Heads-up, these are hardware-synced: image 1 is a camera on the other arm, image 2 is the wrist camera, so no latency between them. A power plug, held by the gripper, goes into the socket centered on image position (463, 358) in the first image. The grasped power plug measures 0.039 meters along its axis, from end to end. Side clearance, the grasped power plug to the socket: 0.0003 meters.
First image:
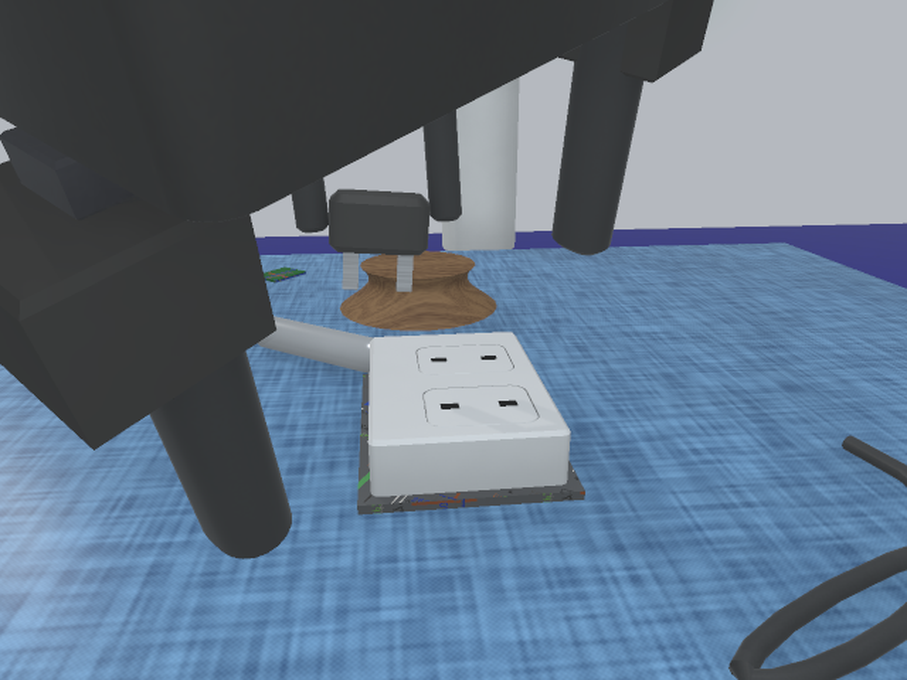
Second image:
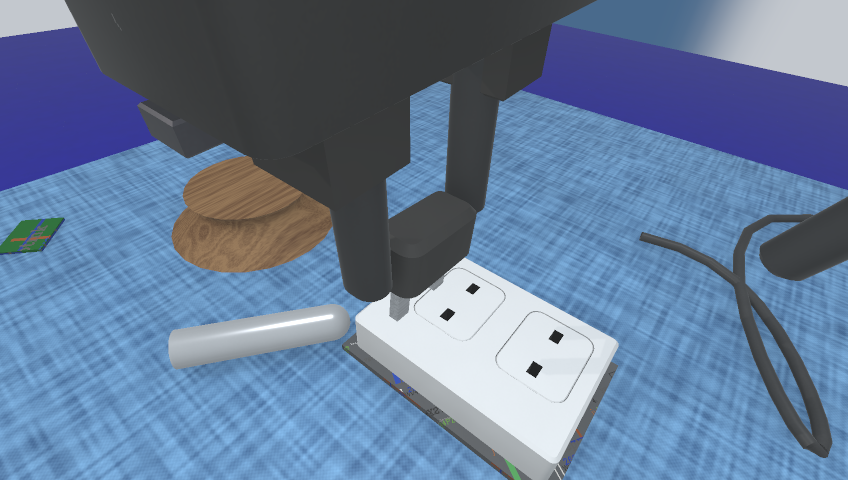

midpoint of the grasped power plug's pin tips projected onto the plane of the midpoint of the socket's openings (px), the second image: (414, 349)
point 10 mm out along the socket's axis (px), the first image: (464, 337)
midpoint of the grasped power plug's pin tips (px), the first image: (377, 289)
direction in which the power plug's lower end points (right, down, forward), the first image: [-0.07, 0.93, 0.36]
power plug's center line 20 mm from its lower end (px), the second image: (422, 259)
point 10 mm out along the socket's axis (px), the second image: (462, 287)
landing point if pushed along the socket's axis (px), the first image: (380, 362)
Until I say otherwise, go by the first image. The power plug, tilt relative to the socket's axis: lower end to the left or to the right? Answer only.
left
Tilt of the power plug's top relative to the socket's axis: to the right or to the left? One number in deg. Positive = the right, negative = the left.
4
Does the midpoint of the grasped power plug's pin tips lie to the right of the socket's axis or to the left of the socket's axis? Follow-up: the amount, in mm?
36.3 mm left
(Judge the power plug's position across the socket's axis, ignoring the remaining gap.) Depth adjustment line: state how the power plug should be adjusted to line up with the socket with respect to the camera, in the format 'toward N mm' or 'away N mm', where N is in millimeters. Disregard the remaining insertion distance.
away 2.5 mm
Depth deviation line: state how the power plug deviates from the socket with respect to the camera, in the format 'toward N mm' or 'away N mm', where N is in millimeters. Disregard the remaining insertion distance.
toward 2.5 mm
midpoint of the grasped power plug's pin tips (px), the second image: (417, 299)
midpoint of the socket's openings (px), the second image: (460, 301)
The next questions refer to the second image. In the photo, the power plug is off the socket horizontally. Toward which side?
The left side
